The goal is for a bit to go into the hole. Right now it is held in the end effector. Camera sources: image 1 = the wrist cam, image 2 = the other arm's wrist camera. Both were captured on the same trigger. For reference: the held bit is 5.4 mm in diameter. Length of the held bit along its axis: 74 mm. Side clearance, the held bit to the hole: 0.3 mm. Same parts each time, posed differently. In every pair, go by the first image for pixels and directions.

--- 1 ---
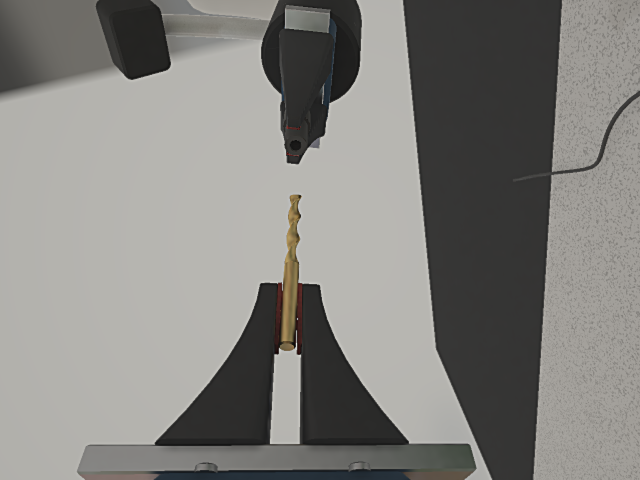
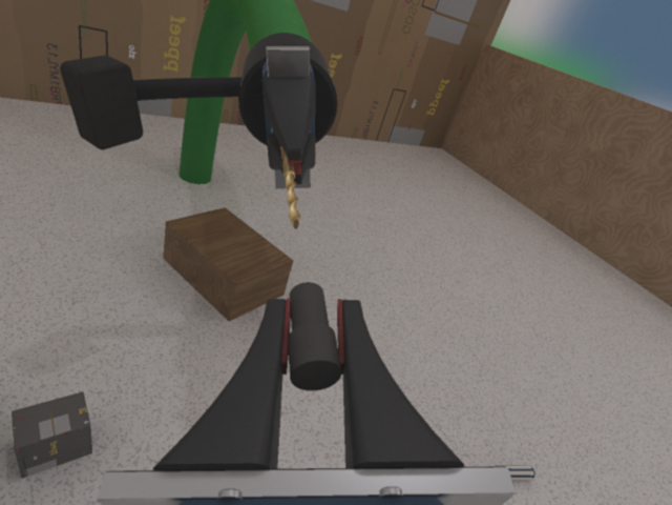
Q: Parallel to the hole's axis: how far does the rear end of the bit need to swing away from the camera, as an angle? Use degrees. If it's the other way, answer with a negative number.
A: 1.0
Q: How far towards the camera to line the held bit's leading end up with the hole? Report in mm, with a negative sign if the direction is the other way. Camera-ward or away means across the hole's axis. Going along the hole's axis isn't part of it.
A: -1
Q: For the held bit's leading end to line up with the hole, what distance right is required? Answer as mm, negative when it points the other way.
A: -1
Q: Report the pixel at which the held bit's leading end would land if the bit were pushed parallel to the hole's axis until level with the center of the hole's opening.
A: (297, 144)

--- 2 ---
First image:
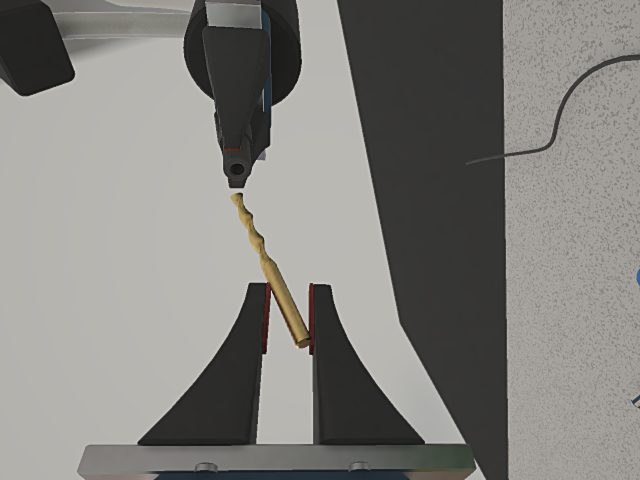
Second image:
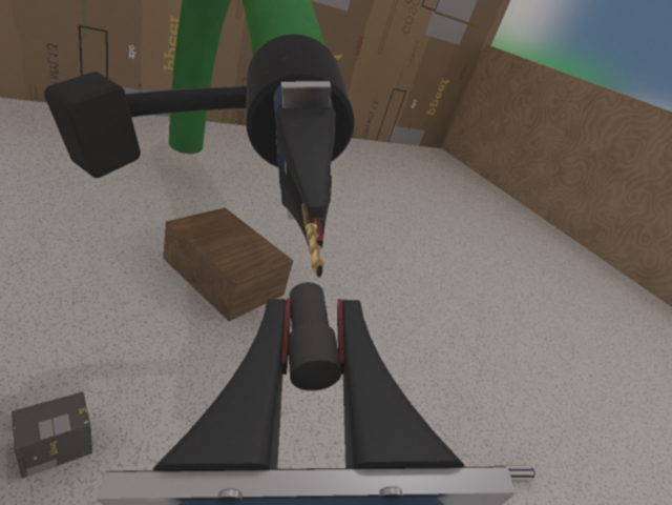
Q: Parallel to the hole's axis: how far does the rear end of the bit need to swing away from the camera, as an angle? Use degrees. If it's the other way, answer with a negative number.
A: -0.3
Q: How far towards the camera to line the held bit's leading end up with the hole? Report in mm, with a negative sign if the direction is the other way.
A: 6
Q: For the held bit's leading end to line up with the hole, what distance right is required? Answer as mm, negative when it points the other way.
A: 1
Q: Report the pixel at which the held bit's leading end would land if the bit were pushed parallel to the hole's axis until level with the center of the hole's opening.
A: (235, 180)

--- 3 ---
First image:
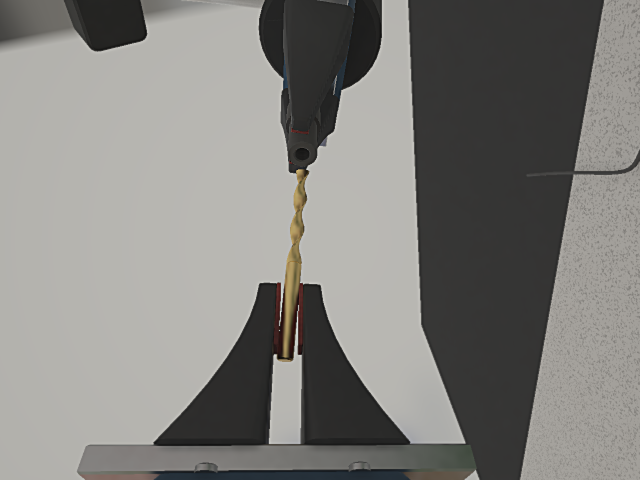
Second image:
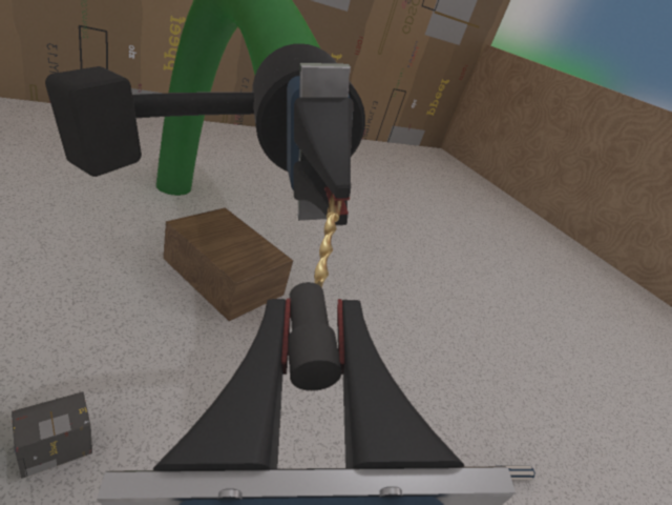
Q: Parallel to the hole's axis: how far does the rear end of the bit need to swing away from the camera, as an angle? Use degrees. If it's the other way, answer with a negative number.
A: -14.0
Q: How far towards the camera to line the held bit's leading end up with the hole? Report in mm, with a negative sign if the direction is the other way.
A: 5
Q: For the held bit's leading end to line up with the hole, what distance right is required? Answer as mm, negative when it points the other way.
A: 0
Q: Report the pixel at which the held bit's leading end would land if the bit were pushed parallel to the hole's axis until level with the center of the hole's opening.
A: (303, 164)

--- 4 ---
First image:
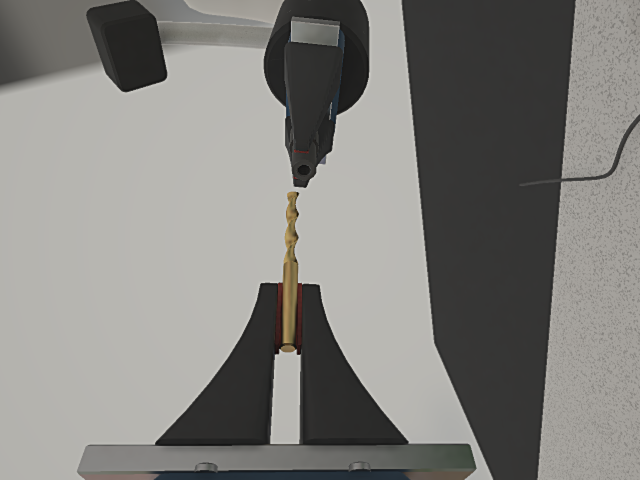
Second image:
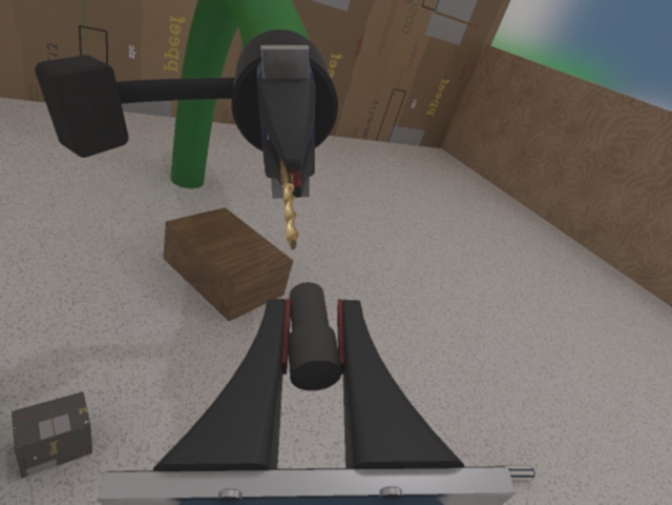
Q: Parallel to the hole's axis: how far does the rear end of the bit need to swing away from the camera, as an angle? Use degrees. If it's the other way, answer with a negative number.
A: 0.0
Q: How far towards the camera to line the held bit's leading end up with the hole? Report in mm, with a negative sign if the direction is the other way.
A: -3
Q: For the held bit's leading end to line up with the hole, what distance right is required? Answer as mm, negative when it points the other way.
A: 5
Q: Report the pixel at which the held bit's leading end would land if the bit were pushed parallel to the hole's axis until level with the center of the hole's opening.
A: (294, 164)
